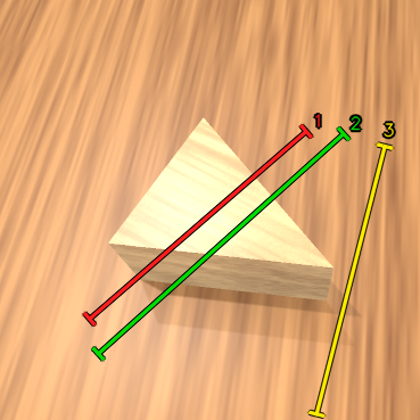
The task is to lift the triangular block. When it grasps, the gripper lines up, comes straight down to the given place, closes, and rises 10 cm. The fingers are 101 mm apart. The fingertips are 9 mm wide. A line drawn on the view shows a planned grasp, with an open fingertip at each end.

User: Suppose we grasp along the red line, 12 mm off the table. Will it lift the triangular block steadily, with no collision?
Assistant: Yes
